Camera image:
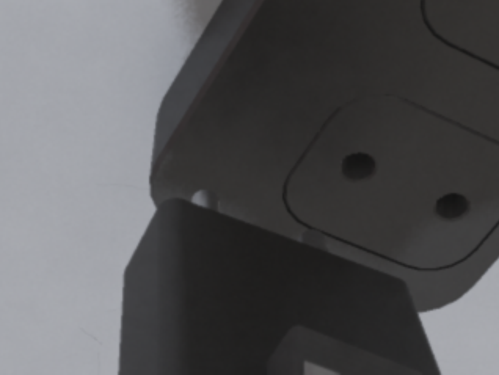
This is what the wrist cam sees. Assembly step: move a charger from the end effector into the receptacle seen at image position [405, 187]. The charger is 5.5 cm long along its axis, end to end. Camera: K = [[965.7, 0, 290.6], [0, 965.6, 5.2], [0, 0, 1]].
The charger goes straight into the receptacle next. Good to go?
No. Swing the charger's tail end 5° left and 8° away from the camera, pivoting on its tip. Move the charger 24.6 mm right and 4.5 mm away from the camera. Then slide it straight in.

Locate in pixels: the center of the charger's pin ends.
x=259, y=219

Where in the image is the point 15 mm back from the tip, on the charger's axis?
x=268, y=277

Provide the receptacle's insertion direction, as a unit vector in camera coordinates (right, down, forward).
[-0.05, -0.49, 0.87]

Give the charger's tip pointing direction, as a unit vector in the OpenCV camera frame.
[-0.13, -0.36, 0.93]

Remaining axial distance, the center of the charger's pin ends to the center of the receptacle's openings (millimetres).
8.2 mm

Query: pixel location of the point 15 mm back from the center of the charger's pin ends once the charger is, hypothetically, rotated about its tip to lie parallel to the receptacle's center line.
x=261, y=290

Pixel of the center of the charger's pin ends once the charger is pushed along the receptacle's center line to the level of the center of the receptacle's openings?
x=257, y=186

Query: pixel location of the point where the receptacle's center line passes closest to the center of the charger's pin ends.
x=413, y=221

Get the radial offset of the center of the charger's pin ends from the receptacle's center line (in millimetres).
25.0
